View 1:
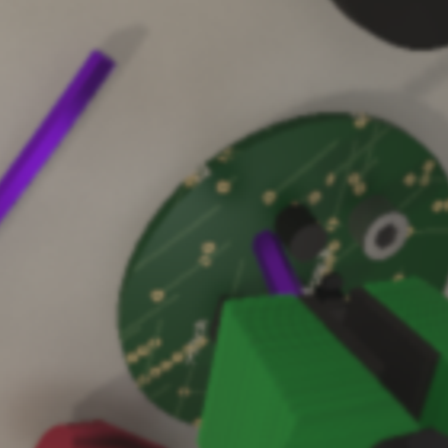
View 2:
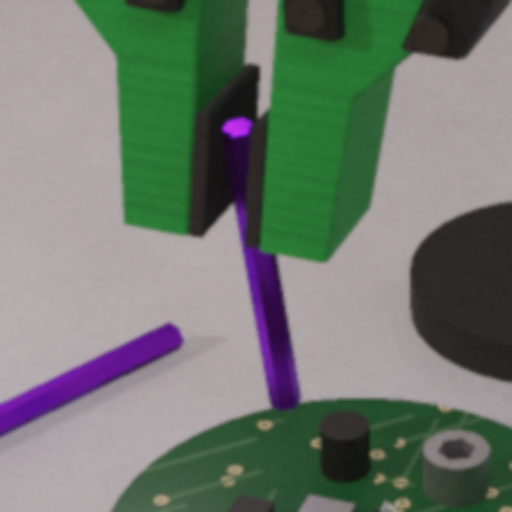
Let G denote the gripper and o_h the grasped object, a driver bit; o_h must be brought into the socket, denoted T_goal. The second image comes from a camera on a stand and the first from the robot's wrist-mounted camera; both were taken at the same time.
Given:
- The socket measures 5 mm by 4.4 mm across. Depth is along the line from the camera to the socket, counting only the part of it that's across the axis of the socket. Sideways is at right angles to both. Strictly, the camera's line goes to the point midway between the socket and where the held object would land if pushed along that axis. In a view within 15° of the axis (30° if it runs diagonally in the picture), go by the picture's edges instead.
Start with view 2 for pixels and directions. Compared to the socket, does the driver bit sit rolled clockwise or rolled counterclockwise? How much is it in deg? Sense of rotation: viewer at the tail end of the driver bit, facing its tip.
Hard to tell from this view: somewhere between 3° clockwise and 26° counterclockwise. A closer look or another angle would help.

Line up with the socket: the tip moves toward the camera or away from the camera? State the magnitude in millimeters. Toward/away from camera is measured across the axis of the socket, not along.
toward, 8.9 mm

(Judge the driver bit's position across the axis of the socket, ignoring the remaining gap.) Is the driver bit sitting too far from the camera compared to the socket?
Yes

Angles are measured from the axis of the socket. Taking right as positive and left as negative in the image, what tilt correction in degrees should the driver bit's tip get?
-6°

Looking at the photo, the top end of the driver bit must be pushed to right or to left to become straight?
right

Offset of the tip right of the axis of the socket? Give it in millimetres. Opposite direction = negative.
-22.1

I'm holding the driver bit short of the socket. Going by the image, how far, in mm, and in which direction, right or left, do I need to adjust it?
22.1 mm, right
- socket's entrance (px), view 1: (386, 236)
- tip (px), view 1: (264, 240)
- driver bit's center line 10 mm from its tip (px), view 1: (281, 279)
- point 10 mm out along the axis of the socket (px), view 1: (415, 269)
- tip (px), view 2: (286, 403)
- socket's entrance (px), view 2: (456, 449)
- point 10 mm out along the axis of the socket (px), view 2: (456, 385)
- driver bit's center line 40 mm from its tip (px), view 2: (240, 141)
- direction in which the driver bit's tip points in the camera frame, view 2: [0.14, 0.83, 0.54]
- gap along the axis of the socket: 1.6 mm
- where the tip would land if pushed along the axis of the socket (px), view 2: (286, 413)
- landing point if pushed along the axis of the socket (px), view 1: (260, 234)
